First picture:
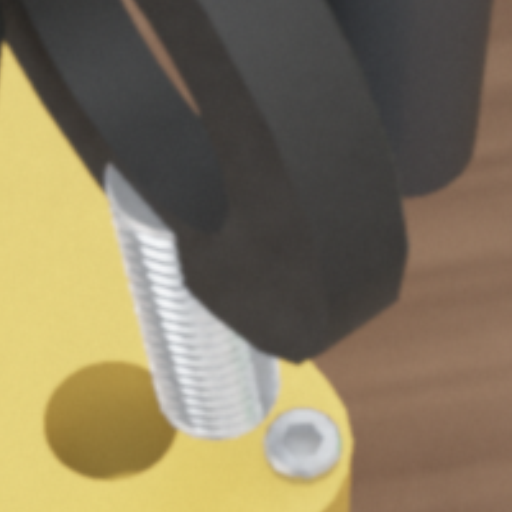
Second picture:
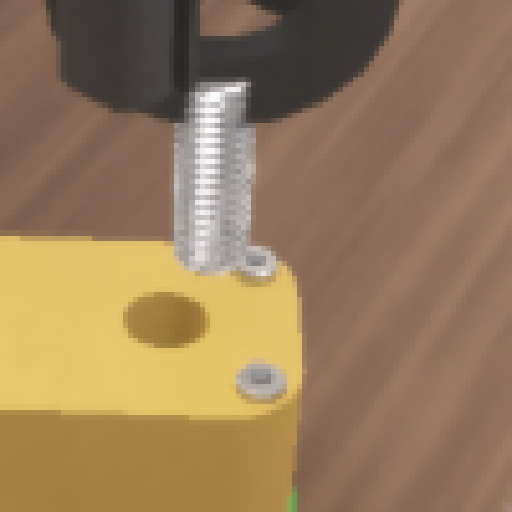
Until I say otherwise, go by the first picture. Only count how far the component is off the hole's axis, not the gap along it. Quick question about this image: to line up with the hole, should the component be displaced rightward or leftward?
It should be displaced leftward.

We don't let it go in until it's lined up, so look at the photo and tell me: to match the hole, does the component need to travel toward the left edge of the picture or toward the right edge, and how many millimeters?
Toward the left edge, 8.9 mm

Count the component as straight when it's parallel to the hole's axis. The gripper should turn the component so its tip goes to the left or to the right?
So the tip goes to the left.

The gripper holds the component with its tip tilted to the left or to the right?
The tip is tilted to the right.
